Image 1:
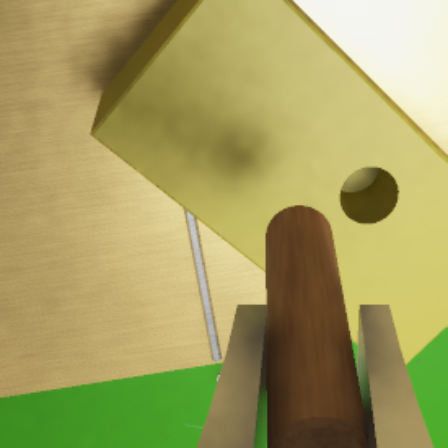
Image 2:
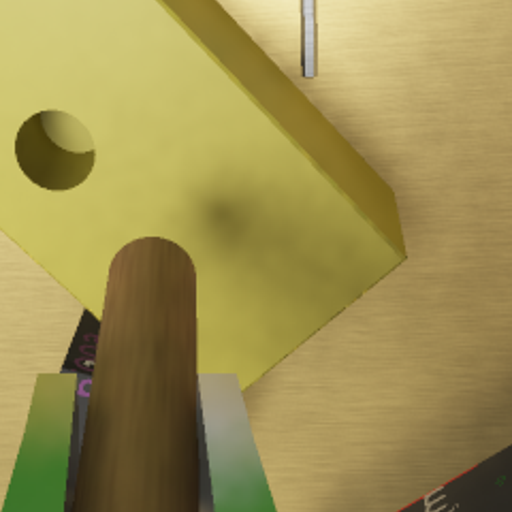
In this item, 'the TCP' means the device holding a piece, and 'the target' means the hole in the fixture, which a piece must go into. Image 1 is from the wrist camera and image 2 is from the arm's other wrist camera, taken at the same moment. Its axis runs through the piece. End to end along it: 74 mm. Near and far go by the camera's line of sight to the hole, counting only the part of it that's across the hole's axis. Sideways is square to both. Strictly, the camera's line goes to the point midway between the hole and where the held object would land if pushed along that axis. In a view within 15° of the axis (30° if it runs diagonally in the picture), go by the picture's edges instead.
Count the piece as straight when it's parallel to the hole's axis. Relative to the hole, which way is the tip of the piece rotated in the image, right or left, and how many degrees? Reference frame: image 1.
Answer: Right, 4.8 degrees

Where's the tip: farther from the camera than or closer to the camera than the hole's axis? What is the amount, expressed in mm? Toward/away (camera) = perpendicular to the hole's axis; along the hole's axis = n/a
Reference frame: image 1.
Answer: Closer, 14.9 mm

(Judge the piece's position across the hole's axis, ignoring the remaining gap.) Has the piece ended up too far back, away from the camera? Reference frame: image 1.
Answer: No
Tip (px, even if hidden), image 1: (298, 235)
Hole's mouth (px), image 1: (369, 195)
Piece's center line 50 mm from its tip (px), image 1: (310, 365)
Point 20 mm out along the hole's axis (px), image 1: (386, 226)
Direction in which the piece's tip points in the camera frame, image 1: [-0.06, -0.52, 0.85]
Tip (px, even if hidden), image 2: (152, 275)
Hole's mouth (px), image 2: (54, 151)
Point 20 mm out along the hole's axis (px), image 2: (32, 187)
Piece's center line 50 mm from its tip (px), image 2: (140, 446)
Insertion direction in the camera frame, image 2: [0.12, -0.53, 0.84]
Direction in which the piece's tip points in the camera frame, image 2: [0.03, -0.52, 0.85]
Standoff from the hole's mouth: 38.4 mm
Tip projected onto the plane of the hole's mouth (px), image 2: (176, 192)
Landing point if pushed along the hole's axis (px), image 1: (279, 173)
